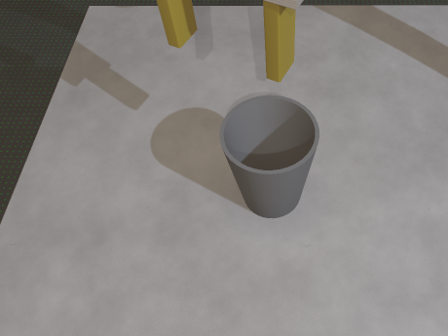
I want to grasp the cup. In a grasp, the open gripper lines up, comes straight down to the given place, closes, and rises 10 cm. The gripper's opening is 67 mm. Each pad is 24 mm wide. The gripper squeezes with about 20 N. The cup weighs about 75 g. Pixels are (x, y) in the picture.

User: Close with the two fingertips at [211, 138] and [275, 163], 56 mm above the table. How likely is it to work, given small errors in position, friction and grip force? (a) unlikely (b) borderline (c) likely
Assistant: c
